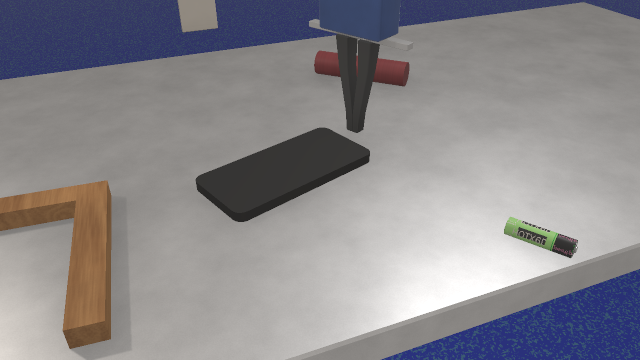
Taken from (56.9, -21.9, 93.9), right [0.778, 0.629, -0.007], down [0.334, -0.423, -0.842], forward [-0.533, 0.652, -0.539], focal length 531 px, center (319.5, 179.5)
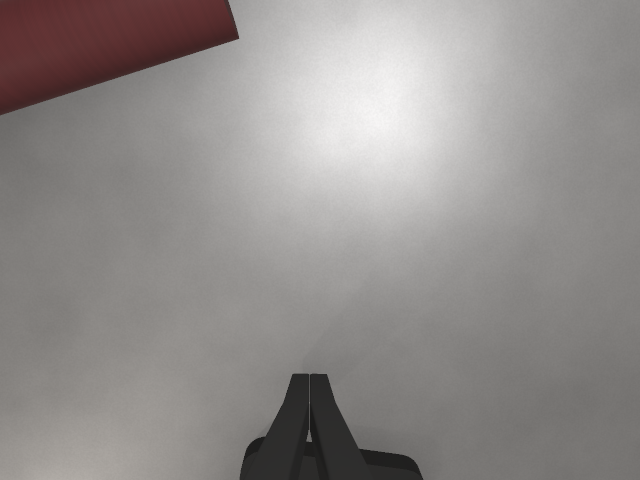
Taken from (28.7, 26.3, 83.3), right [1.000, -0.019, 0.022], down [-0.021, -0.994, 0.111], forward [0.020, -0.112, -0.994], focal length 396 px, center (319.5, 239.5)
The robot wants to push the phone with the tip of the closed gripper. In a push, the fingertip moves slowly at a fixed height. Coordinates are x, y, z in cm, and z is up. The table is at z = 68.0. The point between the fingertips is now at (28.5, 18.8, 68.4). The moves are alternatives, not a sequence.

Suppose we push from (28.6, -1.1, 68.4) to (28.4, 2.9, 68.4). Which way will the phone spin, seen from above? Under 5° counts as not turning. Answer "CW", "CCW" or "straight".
straight

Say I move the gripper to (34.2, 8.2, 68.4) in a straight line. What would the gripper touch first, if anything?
The phone

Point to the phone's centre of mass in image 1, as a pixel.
(286, 168)

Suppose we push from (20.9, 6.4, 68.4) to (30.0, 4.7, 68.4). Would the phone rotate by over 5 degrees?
Yes

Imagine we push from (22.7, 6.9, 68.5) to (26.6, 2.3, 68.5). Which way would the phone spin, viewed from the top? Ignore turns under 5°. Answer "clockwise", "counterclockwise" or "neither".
counterclockwise

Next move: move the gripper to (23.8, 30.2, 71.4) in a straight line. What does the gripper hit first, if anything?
Nothing

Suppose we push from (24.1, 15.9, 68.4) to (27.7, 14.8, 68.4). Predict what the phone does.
It slides, and turns clockwise by about 15° (seen from above).

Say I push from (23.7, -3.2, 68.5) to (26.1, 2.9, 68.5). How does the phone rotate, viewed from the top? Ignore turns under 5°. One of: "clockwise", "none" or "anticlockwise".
none

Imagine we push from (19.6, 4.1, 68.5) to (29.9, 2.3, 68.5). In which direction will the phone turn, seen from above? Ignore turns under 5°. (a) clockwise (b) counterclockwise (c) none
b

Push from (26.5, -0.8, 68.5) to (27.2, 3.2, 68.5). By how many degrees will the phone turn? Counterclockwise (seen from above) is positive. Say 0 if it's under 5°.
0

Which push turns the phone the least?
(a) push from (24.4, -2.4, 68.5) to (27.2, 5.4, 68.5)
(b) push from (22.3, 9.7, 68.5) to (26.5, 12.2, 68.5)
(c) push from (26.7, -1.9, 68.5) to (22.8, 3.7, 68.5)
(a)

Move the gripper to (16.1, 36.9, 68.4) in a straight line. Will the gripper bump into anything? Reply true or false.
true

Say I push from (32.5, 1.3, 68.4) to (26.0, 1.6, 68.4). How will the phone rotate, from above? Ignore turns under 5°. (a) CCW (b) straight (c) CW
c

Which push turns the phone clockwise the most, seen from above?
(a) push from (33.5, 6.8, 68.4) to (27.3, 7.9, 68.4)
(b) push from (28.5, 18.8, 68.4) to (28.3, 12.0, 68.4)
(a)
